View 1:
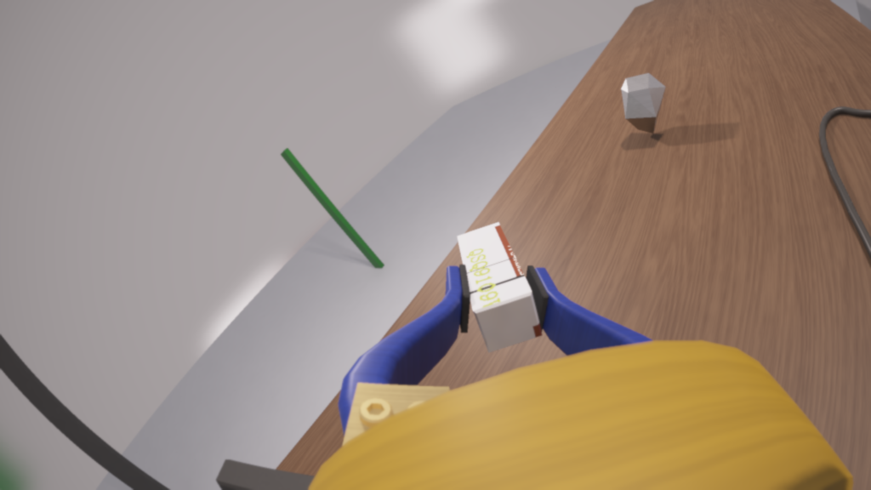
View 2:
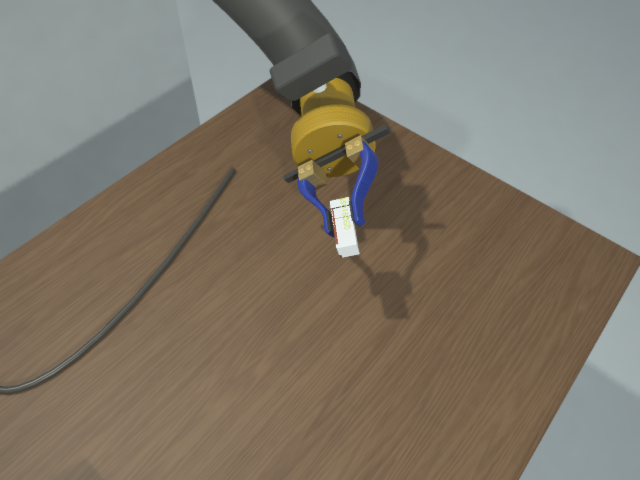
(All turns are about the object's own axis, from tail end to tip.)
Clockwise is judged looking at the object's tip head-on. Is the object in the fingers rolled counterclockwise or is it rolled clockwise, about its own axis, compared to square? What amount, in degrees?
21° clockwise
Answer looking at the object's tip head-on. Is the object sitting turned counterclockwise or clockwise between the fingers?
Clockwise
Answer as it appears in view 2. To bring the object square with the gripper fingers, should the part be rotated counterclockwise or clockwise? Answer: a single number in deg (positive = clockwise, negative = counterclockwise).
-21
